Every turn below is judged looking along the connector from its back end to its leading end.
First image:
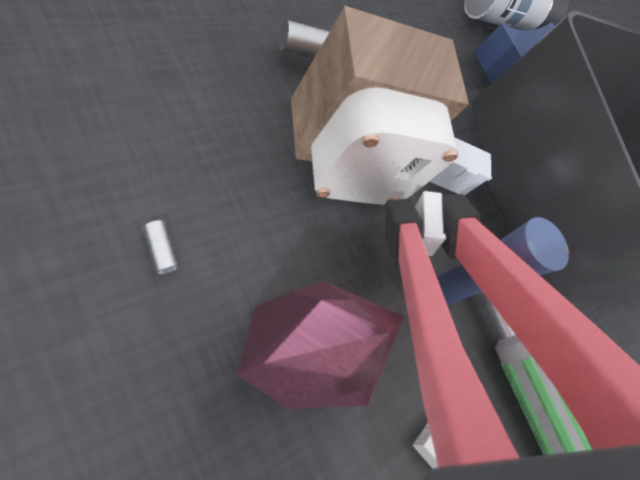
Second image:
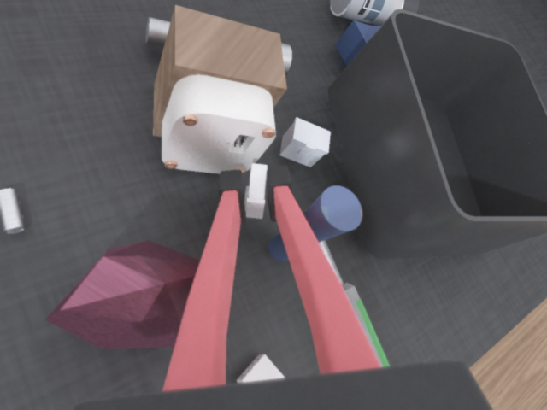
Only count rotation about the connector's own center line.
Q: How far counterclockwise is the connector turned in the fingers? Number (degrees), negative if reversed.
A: -5
